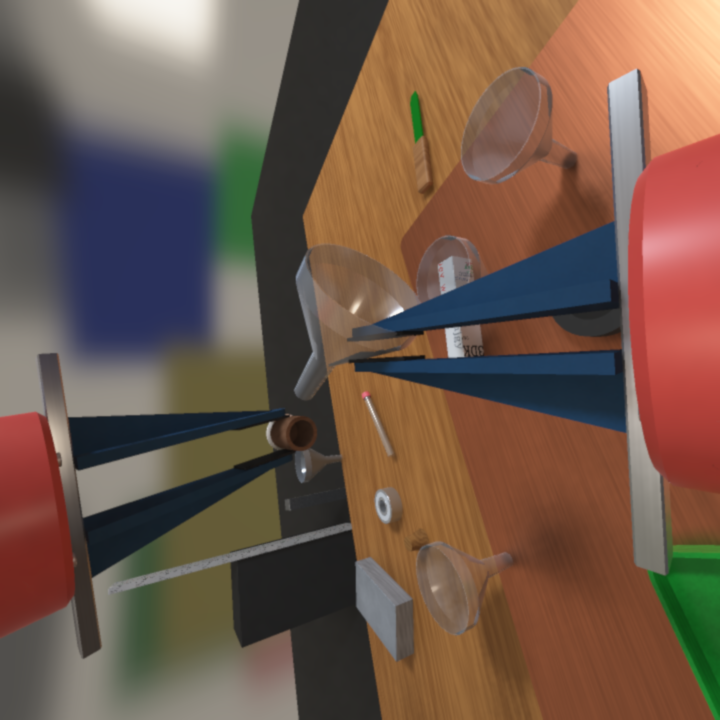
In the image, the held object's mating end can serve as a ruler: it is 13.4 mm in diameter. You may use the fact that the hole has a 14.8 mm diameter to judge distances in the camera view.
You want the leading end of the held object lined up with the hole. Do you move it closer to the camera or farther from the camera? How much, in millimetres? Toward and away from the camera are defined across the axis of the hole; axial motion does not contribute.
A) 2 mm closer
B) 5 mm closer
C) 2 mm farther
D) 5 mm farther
C
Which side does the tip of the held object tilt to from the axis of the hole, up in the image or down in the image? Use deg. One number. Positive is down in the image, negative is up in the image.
34
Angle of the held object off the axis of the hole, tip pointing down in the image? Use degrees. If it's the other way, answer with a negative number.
34
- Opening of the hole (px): x=301, y=433
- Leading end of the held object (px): x=303, y=392
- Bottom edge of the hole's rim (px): x=302, y=447
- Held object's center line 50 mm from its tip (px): x=343, y=327
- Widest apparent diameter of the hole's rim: 27 px
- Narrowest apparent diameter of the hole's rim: 24 px
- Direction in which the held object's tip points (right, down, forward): [-0.47, 0.66, 0.58]
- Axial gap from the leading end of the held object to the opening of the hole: 6 mm
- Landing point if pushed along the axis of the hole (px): x=299, y=393
